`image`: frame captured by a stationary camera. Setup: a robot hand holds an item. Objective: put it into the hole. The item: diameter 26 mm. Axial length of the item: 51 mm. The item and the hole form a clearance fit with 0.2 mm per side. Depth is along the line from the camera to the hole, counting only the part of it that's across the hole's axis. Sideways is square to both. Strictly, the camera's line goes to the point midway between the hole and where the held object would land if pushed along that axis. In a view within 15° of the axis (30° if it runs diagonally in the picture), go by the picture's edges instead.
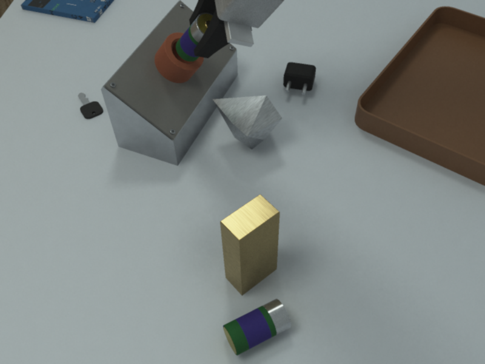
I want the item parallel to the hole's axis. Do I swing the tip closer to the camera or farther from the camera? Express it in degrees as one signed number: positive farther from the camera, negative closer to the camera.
-6
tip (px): (187, 49)
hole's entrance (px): (184, 50)
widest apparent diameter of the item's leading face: 26 px
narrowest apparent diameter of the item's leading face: 20 px
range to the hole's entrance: 55.7 cm
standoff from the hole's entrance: 8.9 mm
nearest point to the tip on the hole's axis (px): (188, 46)
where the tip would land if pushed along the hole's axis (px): (184, 54)
